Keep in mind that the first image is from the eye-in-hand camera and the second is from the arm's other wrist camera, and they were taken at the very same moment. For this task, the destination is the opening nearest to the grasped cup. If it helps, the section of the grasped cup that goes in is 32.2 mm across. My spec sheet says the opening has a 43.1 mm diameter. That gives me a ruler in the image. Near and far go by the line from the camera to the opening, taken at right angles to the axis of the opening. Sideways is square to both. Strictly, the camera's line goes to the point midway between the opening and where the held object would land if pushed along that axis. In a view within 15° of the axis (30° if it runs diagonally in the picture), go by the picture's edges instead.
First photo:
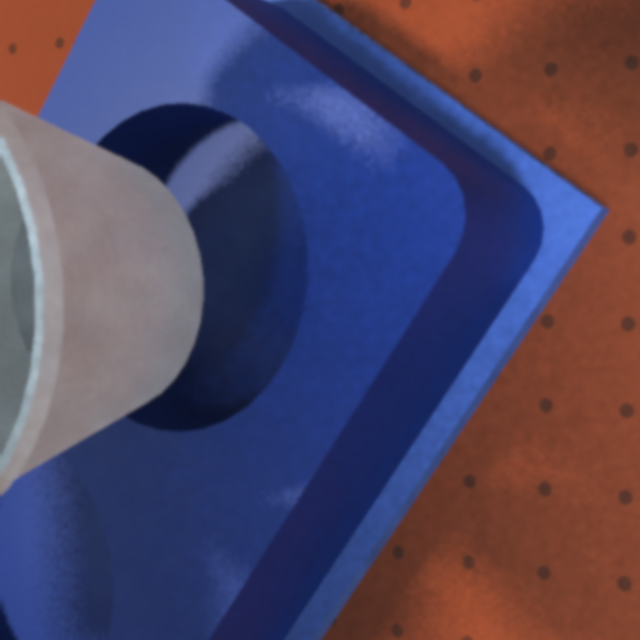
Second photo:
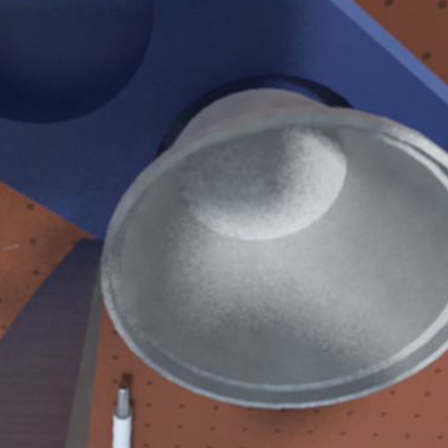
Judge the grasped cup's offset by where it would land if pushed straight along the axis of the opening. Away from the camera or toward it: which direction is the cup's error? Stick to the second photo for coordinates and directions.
Toward the camera.
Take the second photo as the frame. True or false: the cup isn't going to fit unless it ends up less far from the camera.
False
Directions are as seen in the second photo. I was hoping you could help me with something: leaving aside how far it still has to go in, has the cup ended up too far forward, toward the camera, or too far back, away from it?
forward
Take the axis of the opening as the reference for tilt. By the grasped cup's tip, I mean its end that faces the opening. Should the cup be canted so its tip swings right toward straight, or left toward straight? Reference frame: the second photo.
Left
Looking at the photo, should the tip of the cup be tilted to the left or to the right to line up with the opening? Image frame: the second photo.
To the left.
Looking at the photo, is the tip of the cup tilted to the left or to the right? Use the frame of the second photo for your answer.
To the right.
